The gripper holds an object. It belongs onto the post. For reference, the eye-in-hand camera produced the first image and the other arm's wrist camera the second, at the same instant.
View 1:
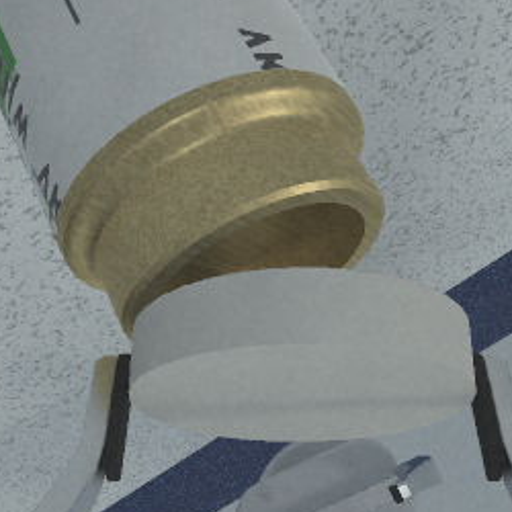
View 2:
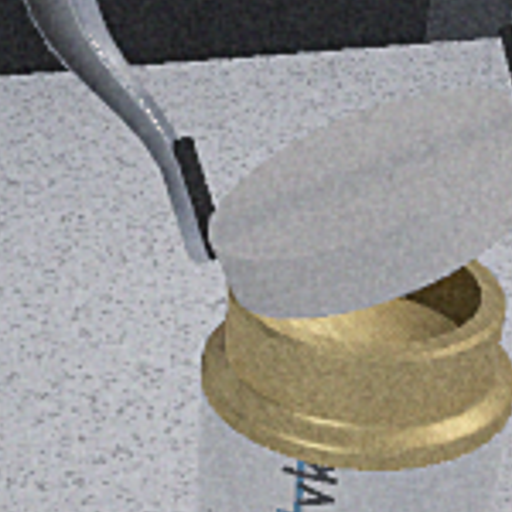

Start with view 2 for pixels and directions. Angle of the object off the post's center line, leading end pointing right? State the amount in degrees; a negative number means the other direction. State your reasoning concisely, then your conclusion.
Leading end at (382, 228)
10 mm back along its center line: (363, 178)
If it were straight, that would be at (388, 175)
The difference has a component of 24.9 px left
At about 5.79 px/mm, that's 24.9 / 5.79 = 4.3 mm
Its tail end leans asin(4.3 / 10) = 25° that way, so its leading end points right
Answer: 25
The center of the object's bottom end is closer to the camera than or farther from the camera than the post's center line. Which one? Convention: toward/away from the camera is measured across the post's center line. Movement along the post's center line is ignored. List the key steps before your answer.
View 2: leading end at (382, 228), post at (367, 284)
View 1: leading end at (300, 336), post at (260, 277)
Let g be the gap along the axis, d the offset away from view 2's camera, and s the offset to the right in view 2
s ≈ 1.7 mm
In view 2 it looks 10.0 mm out along the axis: 0.88 g + 0.47 d = 10.0
In view 1 it looks 12.3 mm out along the axis: 0.92 g - 0.39 d + 0.05 s = 12.3
Solving: g = 12.4 mm, d = -2.0 mm
Answer: closer
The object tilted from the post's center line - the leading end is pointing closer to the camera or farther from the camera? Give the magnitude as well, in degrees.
0°
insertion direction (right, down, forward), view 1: [-0.43, -0.82, 0.38]
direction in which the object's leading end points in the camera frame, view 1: [0.00, -0.92, 0.40]
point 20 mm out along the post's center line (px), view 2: (378, 183)
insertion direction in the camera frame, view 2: [-0.04, 0.80, 0.60]
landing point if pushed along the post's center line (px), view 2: (376, 290)
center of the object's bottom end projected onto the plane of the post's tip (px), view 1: (269, 278)
